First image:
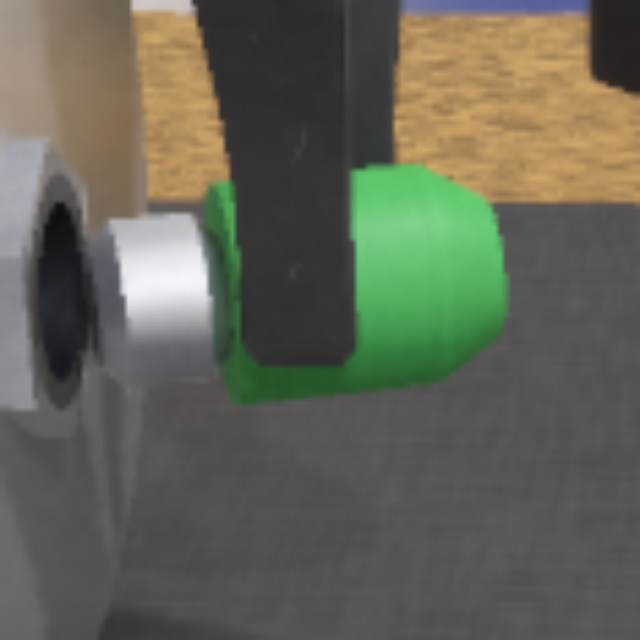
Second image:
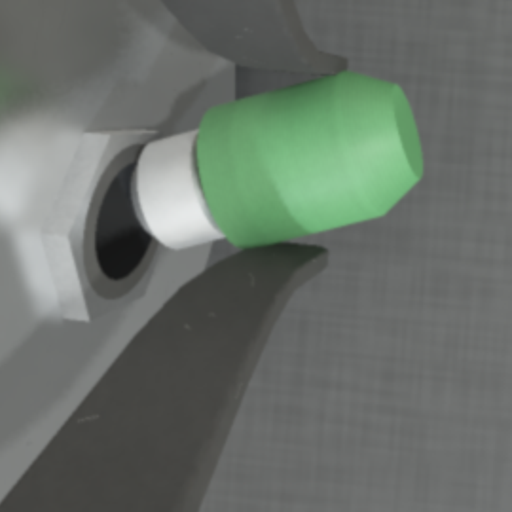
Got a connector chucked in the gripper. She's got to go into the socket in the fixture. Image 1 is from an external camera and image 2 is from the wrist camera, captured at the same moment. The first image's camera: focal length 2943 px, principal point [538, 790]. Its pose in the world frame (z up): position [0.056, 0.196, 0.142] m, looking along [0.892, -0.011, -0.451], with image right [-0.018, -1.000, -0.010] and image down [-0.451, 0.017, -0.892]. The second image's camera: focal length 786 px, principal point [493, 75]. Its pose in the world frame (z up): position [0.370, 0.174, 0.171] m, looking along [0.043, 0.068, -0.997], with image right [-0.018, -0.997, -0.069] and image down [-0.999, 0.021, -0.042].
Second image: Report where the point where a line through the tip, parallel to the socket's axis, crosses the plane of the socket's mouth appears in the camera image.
[139, 196]
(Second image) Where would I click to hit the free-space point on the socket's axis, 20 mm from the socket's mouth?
[251, 233]
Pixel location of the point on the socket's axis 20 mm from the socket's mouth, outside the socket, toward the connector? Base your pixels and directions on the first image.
[250, 295]
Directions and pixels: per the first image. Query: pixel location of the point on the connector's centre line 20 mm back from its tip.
[278, 289]
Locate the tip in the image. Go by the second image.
[153, 198]
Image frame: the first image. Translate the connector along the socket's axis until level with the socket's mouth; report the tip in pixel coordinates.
[70, 307]
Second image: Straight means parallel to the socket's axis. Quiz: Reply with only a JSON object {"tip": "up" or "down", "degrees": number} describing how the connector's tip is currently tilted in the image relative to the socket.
{"tip": "down", "degrees": 20}
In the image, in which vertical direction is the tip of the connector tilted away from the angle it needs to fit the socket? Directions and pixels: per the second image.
Down
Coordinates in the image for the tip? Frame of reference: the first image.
[92, 308]
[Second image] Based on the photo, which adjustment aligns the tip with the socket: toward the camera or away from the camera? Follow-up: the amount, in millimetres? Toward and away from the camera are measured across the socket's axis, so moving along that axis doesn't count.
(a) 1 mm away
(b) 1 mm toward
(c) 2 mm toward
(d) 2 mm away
c
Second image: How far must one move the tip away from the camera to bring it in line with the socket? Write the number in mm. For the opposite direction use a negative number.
-2
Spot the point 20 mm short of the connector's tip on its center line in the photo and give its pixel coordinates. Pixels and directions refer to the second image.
[270, 167]
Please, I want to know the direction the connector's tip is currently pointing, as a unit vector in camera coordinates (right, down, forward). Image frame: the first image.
[-0.97, 0.14, -0.22]
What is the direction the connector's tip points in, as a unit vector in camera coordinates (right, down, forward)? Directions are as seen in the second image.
[-0.96, 0.26, 0.07]
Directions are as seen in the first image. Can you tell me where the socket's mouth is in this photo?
[61, 292]
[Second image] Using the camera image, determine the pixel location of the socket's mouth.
[128, 220]
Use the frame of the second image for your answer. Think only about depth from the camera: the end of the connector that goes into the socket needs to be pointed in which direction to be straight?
Toward the camera
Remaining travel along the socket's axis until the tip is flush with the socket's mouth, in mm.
2 mm
